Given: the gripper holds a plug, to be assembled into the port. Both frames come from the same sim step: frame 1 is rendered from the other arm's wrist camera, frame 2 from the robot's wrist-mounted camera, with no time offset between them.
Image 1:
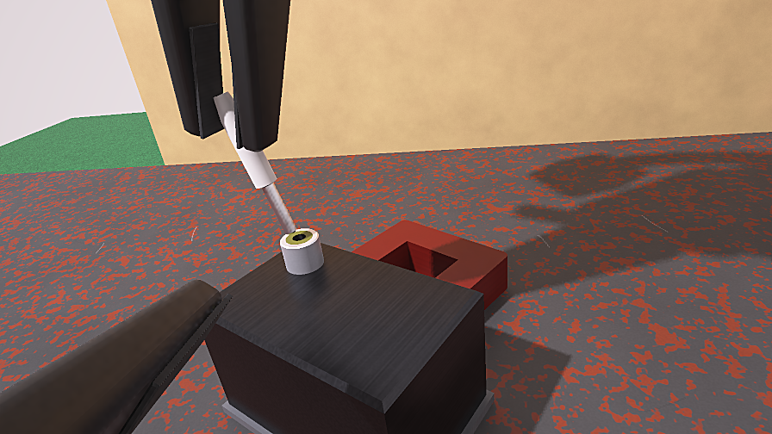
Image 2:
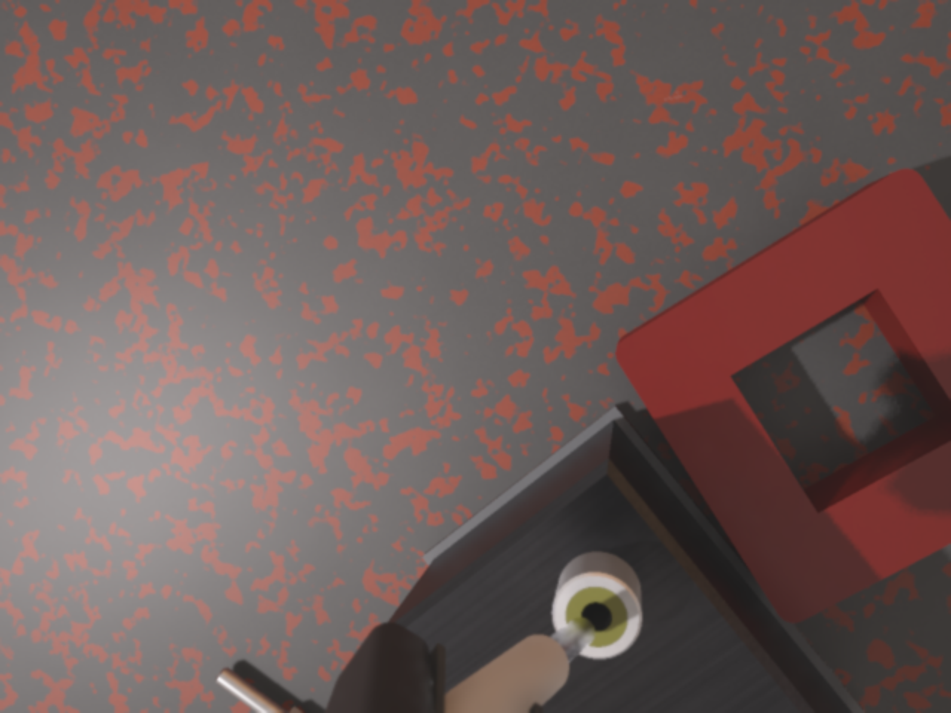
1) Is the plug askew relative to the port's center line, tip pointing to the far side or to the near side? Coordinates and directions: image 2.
far side
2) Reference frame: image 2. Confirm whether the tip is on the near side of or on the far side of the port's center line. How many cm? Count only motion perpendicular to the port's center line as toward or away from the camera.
0.12 cm to the far side
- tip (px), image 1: [291, 232]
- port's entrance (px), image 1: [299, 237]
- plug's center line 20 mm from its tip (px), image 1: [263, 177]
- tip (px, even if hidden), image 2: [582, 630]
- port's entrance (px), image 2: [596, 616]
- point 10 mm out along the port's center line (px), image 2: [593, 644]
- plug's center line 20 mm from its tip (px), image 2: [535, 668]
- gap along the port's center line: 0.29 cm
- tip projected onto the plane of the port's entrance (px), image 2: [583, 623]
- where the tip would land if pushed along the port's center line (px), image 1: [293, 240]
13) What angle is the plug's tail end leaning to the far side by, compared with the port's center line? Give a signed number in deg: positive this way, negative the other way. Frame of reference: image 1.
8.4
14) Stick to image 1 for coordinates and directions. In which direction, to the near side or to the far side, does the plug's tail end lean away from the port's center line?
far side
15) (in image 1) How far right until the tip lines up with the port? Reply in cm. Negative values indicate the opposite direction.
0.19
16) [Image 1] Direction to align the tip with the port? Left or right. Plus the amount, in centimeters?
0.19 cm right
